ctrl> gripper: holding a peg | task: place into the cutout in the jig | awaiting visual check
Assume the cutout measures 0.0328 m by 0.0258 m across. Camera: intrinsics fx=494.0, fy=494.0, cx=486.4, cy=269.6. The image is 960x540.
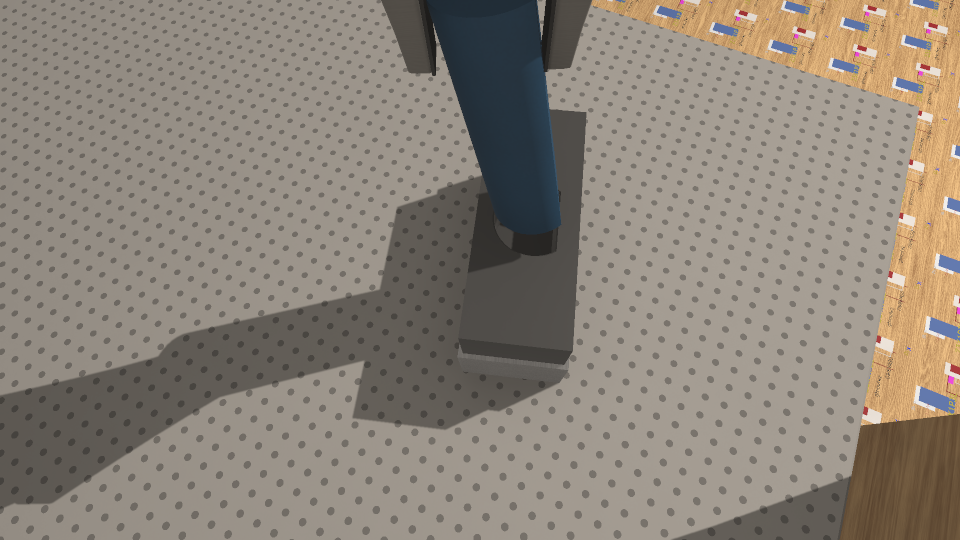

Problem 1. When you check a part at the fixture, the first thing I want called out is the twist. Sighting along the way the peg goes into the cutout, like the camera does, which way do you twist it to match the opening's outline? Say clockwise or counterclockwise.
clockwise
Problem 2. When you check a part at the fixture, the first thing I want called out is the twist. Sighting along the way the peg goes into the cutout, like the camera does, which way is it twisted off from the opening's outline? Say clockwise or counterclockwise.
counterclockwise
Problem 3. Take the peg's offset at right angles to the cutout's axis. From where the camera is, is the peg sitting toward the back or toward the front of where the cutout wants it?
back
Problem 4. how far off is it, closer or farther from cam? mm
farther, 2 mm
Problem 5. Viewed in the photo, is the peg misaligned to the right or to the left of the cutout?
Left
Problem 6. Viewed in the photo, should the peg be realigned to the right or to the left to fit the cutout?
Right
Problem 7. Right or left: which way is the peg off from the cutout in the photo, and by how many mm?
Left, 1 mm
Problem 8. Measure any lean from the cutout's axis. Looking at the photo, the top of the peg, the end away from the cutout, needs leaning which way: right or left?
right
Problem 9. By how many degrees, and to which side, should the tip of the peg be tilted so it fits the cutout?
10.8° to the left
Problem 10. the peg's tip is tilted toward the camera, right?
yes
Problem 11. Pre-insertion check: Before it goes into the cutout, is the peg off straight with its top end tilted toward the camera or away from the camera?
Its top end is tilted 4.2° away from the camera.
